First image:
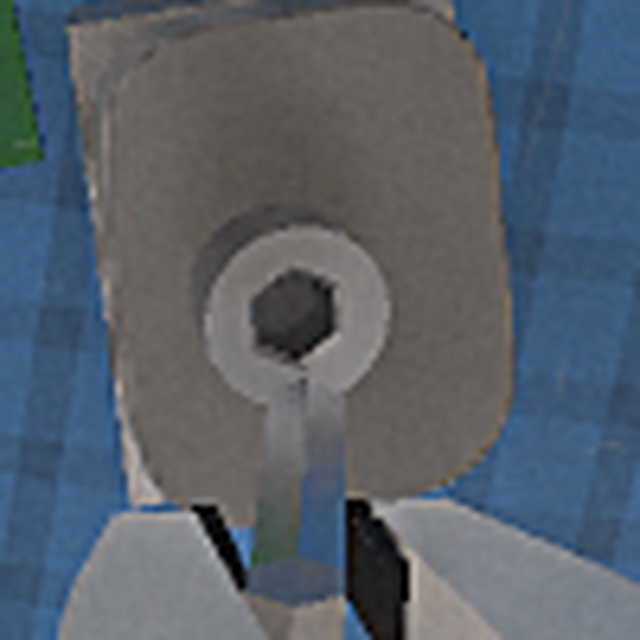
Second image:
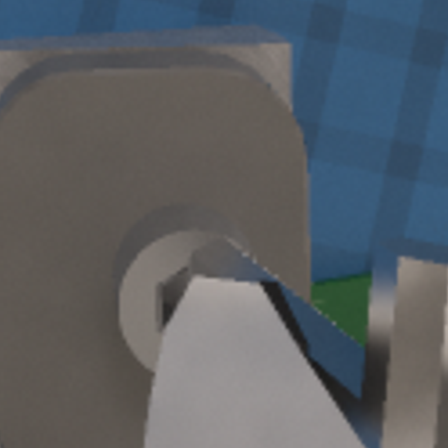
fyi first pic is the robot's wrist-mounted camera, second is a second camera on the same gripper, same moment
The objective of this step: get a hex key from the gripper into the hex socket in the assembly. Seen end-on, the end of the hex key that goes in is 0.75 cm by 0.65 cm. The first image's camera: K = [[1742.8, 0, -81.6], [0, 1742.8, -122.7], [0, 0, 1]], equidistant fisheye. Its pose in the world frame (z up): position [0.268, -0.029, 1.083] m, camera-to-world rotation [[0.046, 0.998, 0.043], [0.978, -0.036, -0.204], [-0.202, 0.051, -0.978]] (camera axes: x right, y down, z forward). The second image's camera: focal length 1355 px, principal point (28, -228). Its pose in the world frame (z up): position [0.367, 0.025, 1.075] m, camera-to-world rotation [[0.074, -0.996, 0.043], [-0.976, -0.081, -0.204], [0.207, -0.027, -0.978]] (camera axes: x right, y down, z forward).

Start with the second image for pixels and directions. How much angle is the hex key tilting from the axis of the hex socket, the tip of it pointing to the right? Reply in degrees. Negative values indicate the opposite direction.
-13
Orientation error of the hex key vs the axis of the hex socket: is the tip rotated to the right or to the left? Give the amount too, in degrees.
13° left
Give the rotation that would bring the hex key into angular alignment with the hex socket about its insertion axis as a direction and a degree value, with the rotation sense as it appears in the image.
anticlockwise 8 deg
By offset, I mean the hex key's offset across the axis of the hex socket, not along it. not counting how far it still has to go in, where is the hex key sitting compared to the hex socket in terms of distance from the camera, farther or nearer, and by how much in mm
nearer, 5.6 mm
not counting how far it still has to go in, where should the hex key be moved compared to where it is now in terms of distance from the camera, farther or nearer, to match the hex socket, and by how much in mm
farther, 5.6 mm
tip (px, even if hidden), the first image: (305, 413)
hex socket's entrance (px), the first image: (298, 318)
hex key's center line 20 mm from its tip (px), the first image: (300, 507)
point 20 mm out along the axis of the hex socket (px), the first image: (351, 385)
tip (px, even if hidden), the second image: (216, 270)
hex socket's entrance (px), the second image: (195, 307)
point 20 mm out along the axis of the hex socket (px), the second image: (220, 384)
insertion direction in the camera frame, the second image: [0.00, 0.02, 1.00]
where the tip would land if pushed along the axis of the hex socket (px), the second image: (207, 248)
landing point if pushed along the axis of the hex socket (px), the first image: (288, 388)
